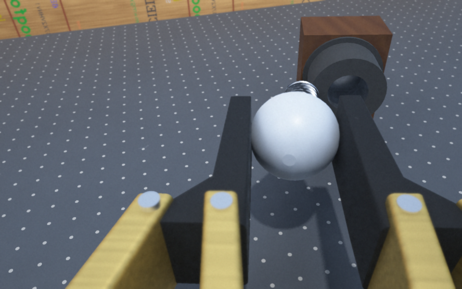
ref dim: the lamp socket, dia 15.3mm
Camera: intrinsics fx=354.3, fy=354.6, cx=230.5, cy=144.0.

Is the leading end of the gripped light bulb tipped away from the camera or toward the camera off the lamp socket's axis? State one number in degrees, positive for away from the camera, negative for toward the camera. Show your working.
Leading end at (301, 96)
30 mm back along its center line: (294, 135)
If it were straight, that would be at (306, 144)
The difference has a component of 10.6 px toward the camera
At about 2.55 px/mm, that's 10.6 / 2.55 = 4.2 mm
Its tail end leans asin(4.2 / 30) = 8° that way, so its leading end points away from the camera
Final answer: 8
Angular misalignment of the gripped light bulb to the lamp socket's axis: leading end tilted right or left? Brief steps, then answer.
Leading end at (301, 96)
30 mm back along its center line: (294, 135)
If it were straight, that would be at (306, 144)
The difference has a component of 10.0 px left
At about 3.2 px/mm, that's 10.0 / 3.2 = 3.1 mm
Its tail end leans asin(3.1 / 30) = 6° that way, so its leading end points right
Final answer: Right
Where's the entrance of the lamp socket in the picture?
(347, 93)
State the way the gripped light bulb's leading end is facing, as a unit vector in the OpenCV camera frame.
[0.24, -0.51, 0.82]
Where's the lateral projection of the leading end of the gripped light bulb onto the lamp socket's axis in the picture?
(348, 96)
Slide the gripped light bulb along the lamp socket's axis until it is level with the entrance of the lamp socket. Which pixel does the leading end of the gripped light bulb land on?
(301, 93)
